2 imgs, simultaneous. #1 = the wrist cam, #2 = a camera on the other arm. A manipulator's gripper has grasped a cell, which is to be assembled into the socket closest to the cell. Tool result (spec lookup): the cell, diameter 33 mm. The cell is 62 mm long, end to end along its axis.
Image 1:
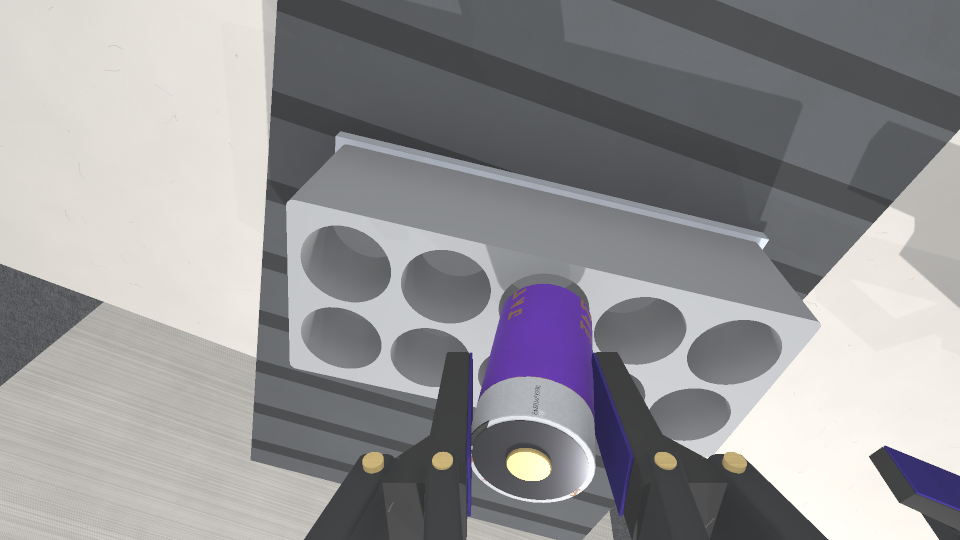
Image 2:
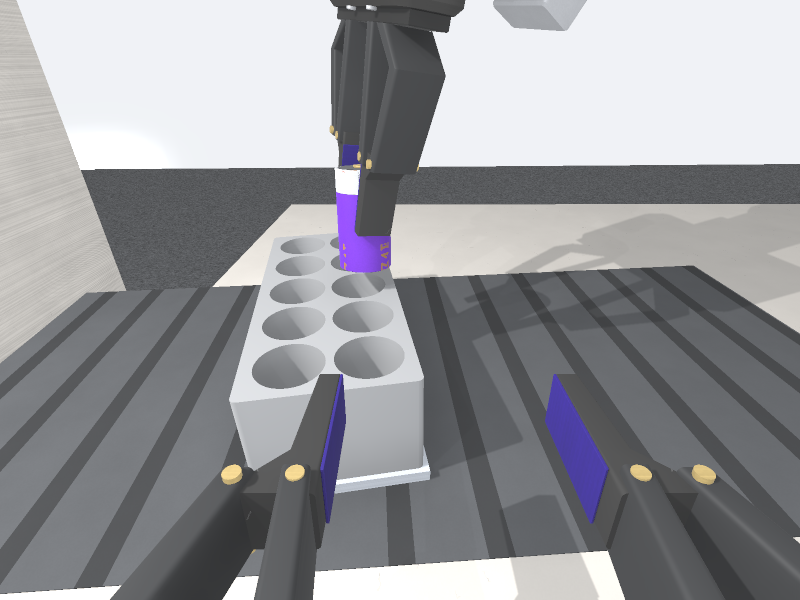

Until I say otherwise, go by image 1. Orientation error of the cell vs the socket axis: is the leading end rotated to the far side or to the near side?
Far side

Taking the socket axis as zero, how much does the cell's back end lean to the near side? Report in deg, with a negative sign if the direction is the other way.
4.1

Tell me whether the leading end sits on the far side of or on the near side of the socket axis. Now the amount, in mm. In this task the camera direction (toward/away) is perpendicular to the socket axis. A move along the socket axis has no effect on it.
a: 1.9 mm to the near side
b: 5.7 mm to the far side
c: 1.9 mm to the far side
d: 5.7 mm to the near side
d

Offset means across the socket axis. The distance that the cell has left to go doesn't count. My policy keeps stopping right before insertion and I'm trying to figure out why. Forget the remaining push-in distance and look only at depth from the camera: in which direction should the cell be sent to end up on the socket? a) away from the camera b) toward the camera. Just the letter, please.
a

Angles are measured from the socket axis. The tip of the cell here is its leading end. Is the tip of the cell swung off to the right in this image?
Yes.
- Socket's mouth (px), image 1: [543, 310]
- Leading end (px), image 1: [545, 321]
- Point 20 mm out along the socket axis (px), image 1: [544, 345]
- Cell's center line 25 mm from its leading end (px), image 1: [540, 367]
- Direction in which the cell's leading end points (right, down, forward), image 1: [0.19, -0.50, 0.85]
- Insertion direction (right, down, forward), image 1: [0.09, -0.56, 0.83]
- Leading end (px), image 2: [365, 264]
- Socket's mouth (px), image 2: [358, 285]
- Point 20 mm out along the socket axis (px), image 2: [356, 257]
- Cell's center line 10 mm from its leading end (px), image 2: [365, 249]
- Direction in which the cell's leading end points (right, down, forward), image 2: [0.00, 0.92, 0.39]
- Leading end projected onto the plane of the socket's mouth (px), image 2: [366, 283]
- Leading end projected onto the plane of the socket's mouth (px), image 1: [544, 299]

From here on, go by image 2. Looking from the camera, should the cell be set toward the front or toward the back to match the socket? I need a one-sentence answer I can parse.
It should be set toward the front.
